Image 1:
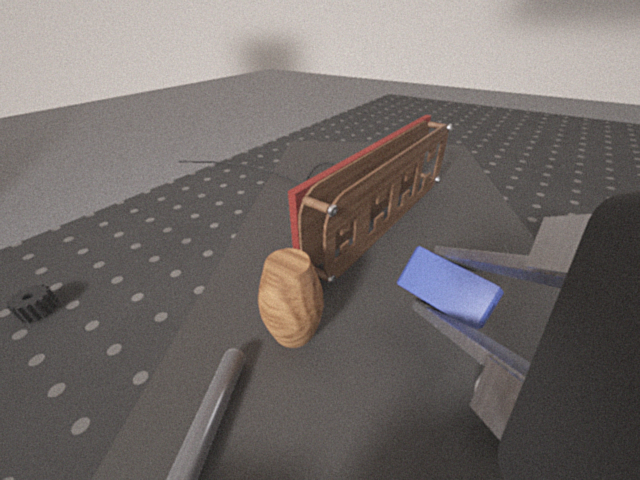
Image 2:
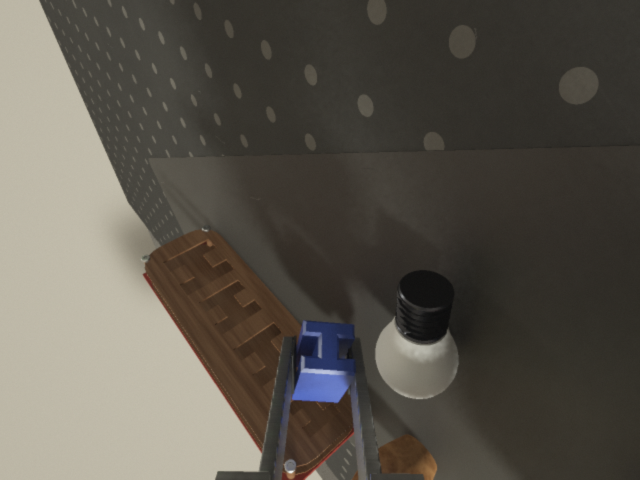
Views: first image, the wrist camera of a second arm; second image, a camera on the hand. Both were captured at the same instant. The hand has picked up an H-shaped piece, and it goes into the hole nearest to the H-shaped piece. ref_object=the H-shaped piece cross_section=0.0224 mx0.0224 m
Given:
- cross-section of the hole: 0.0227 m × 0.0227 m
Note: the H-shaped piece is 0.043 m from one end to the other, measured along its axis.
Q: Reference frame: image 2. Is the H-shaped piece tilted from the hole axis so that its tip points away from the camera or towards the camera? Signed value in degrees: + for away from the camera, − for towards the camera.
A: 4.6

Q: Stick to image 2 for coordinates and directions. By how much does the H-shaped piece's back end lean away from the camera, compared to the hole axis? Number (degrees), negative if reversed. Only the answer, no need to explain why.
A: -4.6

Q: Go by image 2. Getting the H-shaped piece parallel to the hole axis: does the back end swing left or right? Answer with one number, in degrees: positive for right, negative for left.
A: -6.2

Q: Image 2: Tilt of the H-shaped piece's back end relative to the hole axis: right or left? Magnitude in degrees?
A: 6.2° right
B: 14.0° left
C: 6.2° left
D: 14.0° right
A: A

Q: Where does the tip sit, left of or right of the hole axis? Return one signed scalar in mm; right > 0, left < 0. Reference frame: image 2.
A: 0.1

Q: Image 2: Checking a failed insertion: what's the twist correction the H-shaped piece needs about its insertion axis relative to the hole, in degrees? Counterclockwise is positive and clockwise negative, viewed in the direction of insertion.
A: 40.9°

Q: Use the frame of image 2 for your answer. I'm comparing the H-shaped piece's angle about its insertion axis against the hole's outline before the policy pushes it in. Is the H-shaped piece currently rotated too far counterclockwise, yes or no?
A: No.
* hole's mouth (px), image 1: [345, 238]
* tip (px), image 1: [412, 266]
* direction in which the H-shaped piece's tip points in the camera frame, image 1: [-0.70, -0.43, 0.57]
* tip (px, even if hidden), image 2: [315, 378]
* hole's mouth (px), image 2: [312, 408]
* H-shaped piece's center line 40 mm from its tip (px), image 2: [328, 348]
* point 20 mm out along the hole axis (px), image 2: [313, 396]
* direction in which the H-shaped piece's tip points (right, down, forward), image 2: [-0.14, 0.59, 0.79]
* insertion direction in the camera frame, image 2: [-0.04, 0.67, 0.74]
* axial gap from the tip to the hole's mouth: 44.4 mm
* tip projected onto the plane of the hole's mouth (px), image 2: [312, 409]
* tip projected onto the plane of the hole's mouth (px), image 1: [345, 238]

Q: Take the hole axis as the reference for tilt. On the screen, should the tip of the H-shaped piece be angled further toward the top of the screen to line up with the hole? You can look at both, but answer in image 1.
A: No

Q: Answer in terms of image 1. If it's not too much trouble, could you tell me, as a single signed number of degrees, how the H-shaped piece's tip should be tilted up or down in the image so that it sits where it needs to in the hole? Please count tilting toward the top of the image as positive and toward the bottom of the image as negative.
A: -5.9°

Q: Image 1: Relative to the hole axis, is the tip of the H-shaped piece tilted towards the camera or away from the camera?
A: away

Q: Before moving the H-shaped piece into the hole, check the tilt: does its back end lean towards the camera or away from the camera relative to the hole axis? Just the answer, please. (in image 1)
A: towards
